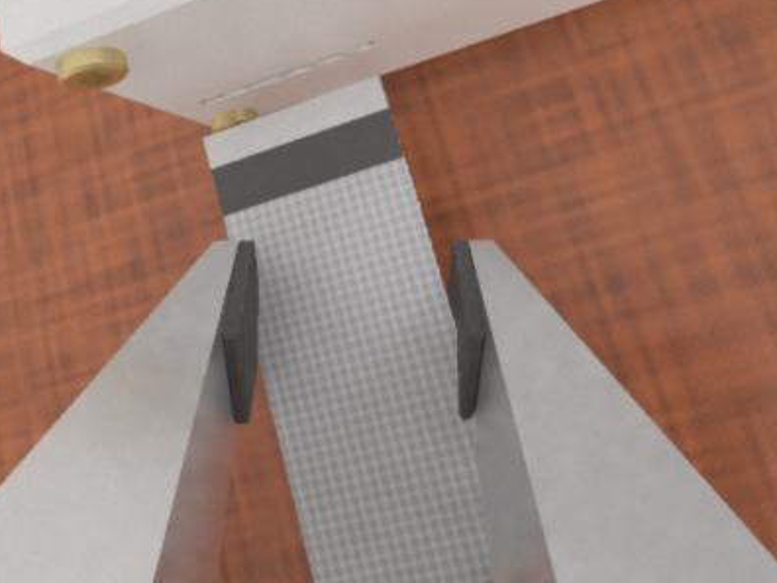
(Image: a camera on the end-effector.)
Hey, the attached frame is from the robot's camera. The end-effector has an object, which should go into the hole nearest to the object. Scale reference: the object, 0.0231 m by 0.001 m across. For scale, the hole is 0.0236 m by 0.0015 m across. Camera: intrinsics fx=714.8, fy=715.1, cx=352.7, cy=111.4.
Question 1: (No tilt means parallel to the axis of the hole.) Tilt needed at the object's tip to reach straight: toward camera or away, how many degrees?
Away, 1.7°
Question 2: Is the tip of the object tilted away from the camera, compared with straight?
No
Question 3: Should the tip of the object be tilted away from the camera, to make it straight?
Yes
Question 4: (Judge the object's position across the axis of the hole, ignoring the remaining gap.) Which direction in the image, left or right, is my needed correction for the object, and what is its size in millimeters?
Right, 0.6 mm
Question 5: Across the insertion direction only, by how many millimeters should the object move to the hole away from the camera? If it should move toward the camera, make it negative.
+2.4 mm
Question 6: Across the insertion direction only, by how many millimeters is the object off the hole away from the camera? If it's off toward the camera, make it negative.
-2.4 mm
